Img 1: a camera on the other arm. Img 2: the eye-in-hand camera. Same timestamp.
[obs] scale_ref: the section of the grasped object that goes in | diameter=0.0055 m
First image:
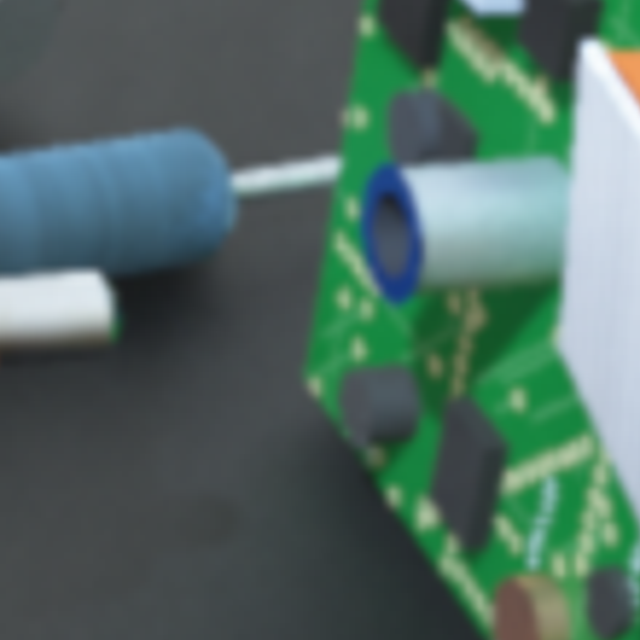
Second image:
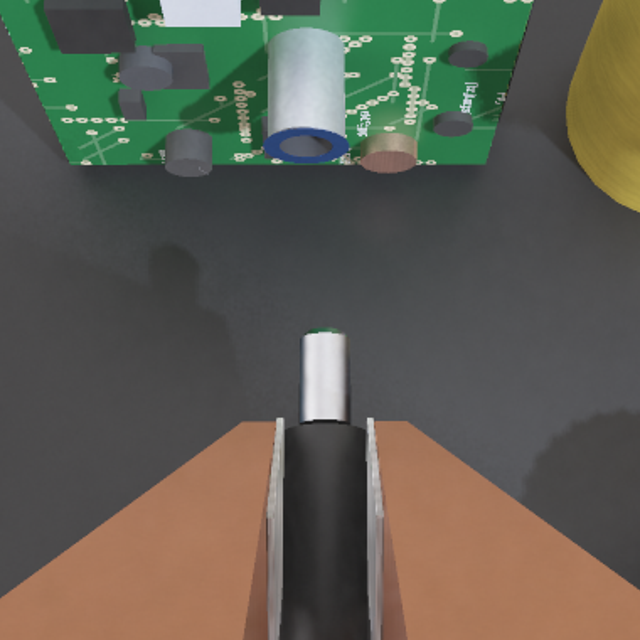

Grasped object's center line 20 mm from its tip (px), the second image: (325, 516)
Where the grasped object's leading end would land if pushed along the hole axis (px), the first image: (397, 287)
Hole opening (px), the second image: (306, 146)
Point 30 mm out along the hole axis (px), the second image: (305, 413)
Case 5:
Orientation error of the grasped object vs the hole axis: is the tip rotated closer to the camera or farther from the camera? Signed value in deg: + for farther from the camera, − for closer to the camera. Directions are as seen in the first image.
0
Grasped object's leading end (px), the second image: (325, 332)
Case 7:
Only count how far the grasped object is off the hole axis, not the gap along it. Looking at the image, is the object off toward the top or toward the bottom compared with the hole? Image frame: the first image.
It's off toward the bottom of the image.
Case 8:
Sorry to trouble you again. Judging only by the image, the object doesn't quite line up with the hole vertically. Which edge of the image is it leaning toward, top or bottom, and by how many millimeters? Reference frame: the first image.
Bottom, 3.5 mm
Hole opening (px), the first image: (391, 234)
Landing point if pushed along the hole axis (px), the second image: (324, 156)
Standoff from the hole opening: 0.0204 m
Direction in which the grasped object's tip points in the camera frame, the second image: [0.00, -0.97, 0.24]
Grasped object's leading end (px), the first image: (108, 314)
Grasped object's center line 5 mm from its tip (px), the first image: (33, 320)
